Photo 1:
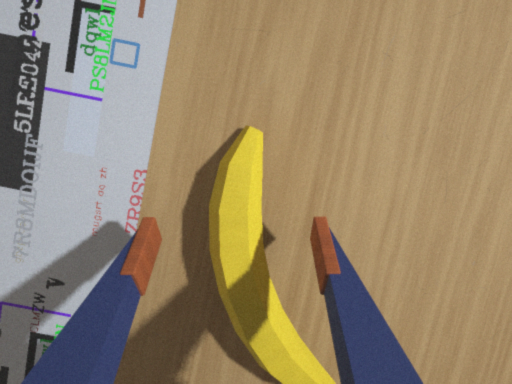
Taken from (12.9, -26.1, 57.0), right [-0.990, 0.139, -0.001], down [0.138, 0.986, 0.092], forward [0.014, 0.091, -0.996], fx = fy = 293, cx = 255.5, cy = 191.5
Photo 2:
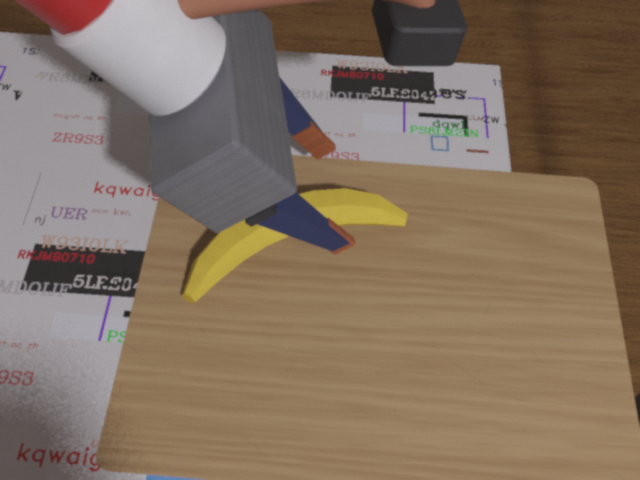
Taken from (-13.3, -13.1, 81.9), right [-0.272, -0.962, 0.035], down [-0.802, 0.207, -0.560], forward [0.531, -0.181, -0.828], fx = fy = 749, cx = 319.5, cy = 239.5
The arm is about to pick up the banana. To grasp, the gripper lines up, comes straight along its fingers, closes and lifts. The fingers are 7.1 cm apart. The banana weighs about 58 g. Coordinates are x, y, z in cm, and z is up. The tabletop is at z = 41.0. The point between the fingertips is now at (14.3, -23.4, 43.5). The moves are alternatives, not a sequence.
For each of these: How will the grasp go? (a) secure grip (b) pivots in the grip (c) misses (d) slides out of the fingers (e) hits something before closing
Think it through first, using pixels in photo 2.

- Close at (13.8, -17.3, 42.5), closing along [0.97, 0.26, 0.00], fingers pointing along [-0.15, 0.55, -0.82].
Open fingertips: (220, 193) and (272, 273)
Their height above the table: 1.5 cm
Way in: clear.
The fingers overlap it by 1.6 cm from their tips.
Width at the pads: 2.7 cm
Once gripped, the pads press on it about 10° from head-on.
Weight: about 58 g
Center of mass: (288, 226)
The pads can hold that.
Answer: a

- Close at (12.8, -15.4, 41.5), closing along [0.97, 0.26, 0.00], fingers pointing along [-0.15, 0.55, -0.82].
Open fingertips: (196, 218) and (247, 300)
Their height above the table: 0.5 cm
Way in: clear.
The fingers overlap it by 2.7 cm from their tips.
Width at the pads: 3.0 cm
Once gripped, the pads press on it head-on.
Weight: about 58 g
Center of mass: (288, 226)
The pads can hold that.
Answer: a
